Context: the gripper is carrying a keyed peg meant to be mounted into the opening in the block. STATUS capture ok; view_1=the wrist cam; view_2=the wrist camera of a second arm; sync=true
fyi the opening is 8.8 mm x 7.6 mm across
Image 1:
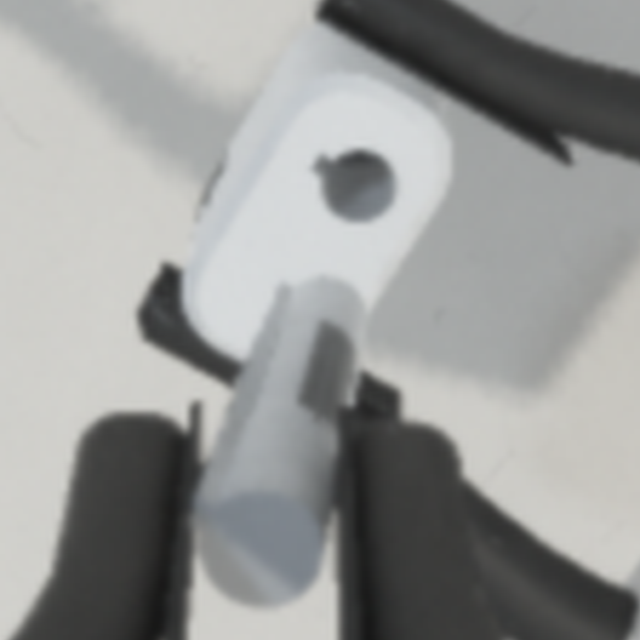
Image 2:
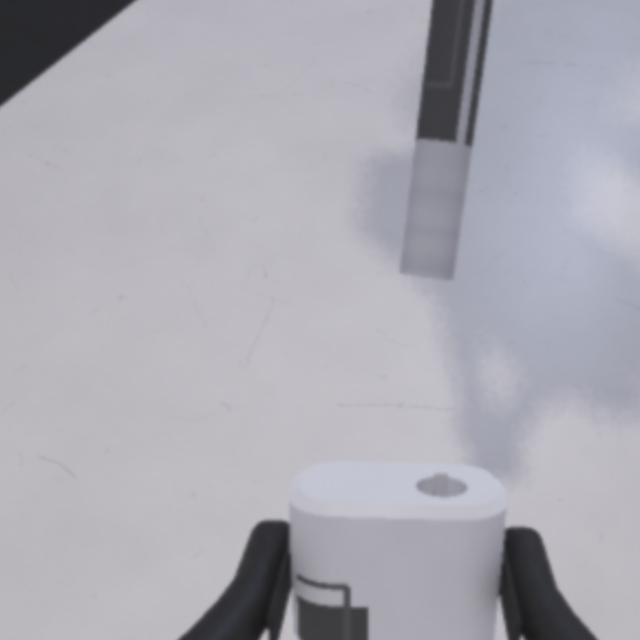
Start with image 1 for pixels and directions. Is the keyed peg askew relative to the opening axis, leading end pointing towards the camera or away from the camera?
Away

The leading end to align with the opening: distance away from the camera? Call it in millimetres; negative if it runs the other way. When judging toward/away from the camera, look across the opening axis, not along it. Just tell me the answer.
-2.2

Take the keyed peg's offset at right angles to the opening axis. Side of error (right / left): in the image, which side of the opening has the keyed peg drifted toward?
Left

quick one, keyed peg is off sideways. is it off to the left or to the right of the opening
to the left

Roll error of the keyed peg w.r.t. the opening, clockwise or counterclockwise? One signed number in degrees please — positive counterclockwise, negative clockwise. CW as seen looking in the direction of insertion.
1

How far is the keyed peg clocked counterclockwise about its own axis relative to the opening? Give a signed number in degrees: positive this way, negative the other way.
1

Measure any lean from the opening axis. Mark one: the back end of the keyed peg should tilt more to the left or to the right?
right

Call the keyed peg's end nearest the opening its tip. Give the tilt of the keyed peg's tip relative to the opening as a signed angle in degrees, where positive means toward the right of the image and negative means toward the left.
+3°
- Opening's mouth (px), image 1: (359, 186)
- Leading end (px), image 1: (324, 317)
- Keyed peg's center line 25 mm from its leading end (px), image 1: (304, 392)
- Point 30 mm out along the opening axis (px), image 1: (360, 294)
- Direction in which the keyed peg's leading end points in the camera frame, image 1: [0.10, -0.27, 0.96]
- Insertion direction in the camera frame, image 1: [0.04, -0.41, 0.91]
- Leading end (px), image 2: (426, 276)
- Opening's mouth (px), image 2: (441, 486)
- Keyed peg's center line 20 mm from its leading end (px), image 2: (448, 111)
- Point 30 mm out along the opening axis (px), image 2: (453, 277)
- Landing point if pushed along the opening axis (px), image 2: (418, 481)
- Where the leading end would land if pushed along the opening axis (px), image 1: (327, 207)
